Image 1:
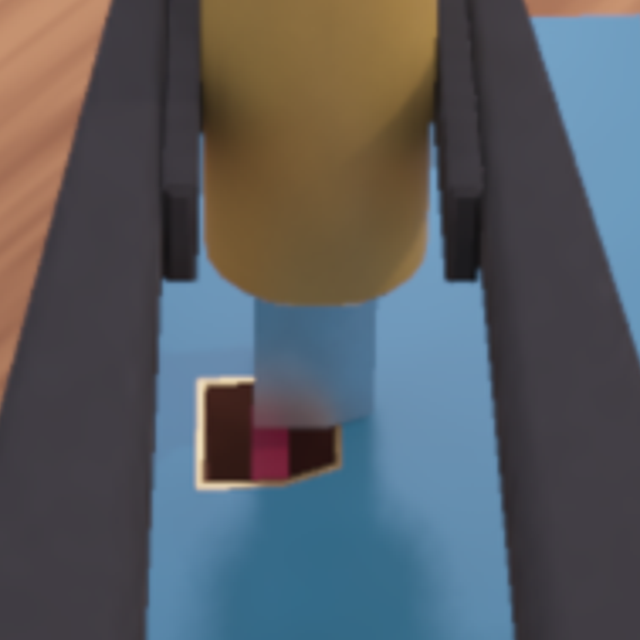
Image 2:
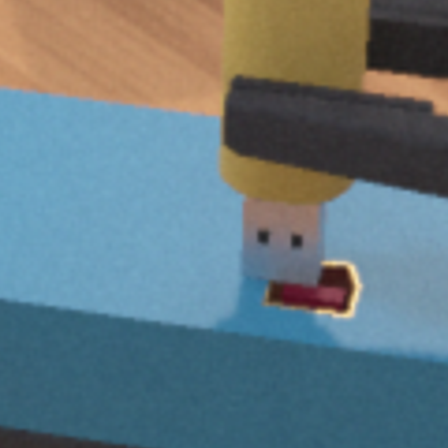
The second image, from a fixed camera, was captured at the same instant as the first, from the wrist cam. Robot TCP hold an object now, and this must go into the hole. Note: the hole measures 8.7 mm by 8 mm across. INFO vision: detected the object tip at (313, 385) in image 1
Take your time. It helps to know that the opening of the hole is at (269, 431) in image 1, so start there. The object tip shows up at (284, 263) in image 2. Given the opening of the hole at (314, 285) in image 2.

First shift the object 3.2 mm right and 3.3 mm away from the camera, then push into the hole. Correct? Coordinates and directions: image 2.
No. That move goes the wrong way. Tilt the object's upper end 2° toward the camera, pivoting on its bottom. Move the object 3.2 mm right and 3.3 mm toward the camera. Then guide it straight in.
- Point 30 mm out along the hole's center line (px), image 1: (249, 26)
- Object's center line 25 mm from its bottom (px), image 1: (318, 54)
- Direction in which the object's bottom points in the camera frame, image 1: [-0.01, 0.86, 0.51]
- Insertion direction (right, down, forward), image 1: [0.03, 0.86, 0.52]
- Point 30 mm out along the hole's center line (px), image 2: (324, 53)
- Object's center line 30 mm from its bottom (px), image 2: (295, 24)
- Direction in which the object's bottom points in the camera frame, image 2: [0.03, 0.80, 0.61]
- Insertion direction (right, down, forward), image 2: [0.04, 0.77, 0.64]
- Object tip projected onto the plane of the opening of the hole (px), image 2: (284, 265)
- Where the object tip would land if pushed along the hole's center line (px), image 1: (313, 388)
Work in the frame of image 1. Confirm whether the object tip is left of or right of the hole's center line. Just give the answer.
Right
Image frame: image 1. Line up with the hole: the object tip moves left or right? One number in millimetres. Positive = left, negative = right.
2.8
